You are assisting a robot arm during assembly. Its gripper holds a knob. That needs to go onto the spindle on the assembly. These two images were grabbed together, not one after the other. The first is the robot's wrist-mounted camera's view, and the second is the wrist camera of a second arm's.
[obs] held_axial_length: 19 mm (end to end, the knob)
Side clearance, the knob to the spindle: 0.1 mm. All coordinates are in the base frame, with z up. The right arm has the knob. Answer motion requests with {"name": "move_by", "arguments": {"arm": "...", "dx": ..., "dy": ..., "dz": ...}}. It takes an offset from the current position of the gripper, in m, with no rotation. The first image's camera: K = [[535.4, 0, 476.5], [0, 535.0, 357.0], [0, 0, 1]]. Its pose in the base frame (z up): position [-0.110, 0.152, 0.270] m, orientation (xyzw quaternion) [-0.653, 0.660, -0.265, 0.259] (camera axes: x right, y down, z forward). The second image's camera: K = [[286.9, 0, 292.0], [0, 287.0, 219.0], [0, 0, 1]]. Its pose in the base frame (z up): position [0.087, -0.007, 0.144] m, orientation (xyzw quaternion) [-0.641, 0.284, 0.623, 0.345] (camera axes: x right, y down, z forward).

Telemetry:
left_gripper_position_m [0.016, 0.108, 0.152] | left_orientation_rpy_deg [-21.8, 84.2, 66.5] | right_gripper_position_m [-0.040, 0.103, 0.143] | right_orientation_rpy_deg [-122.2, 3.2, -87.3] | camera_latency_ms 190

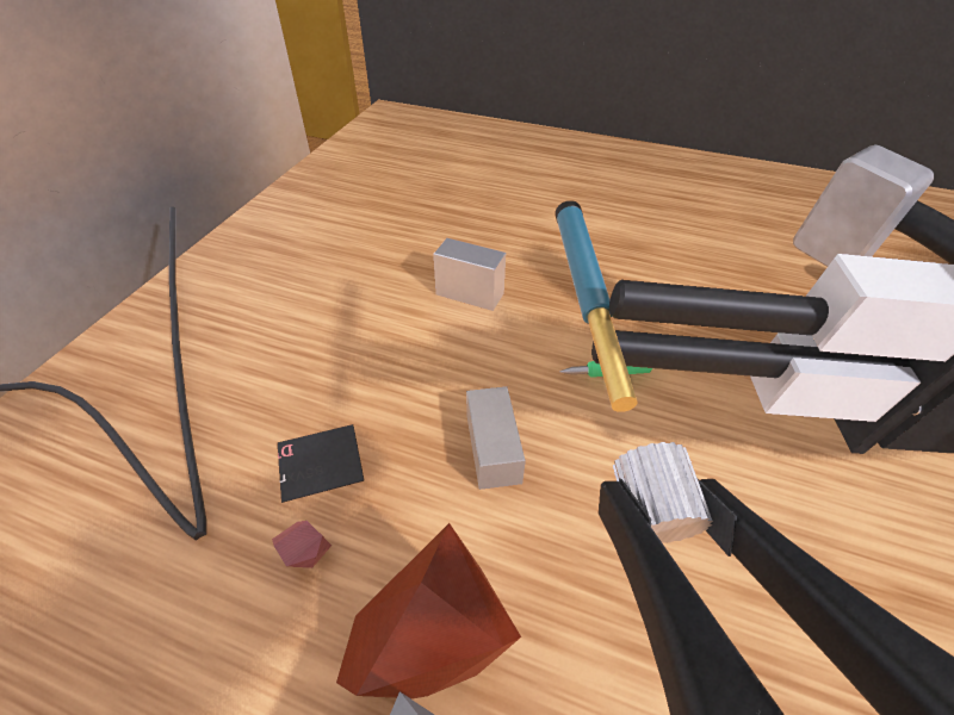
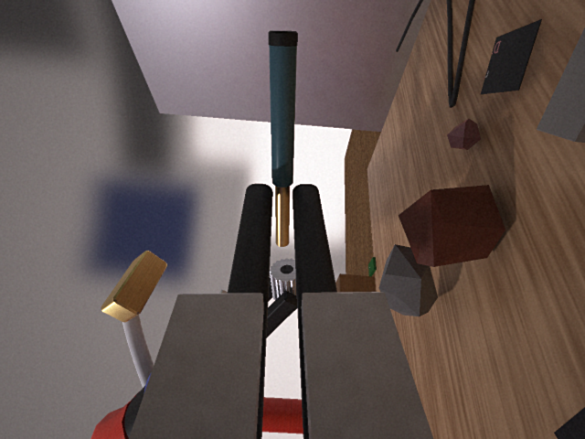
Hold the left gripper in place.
{"name": "move_by", "arguments": {"arm": "left", "dx": 0.000, "dy": 0.000, "dz": 0.000}}
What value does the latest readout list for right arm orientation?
[-122.2, 3.2, -87.3]
